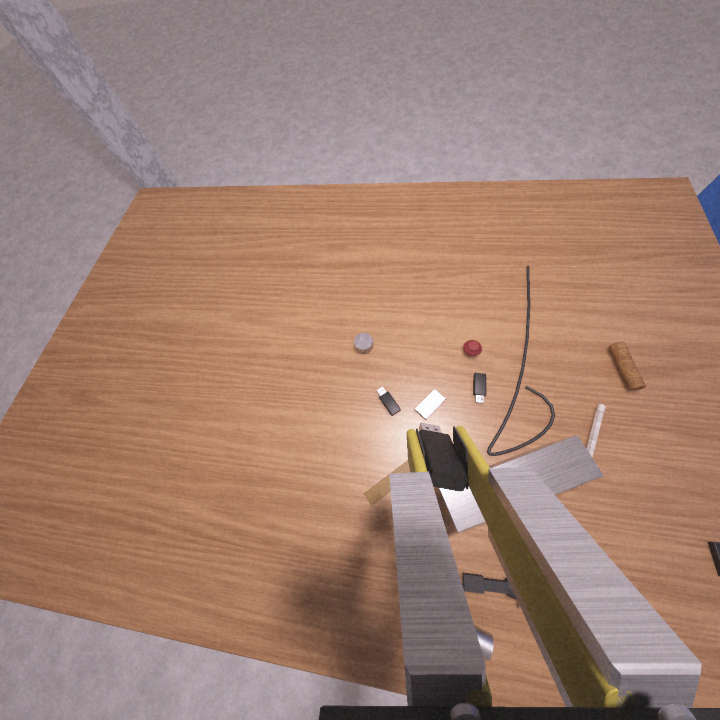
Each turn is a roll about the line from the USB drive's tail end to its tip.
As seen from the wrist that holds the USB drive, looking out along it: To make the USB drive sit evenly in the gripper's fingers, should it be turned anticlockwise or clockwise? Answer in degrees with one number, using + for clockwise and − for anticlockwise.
-16

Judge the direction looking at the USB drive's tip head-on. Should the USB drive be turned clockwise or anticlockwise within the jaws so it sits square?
Clockwise

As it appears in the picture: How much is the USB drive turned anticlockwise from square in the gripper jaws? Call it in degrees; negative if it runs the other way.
-16

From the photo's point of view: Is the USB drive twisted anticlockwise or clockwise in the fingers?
Clockwise
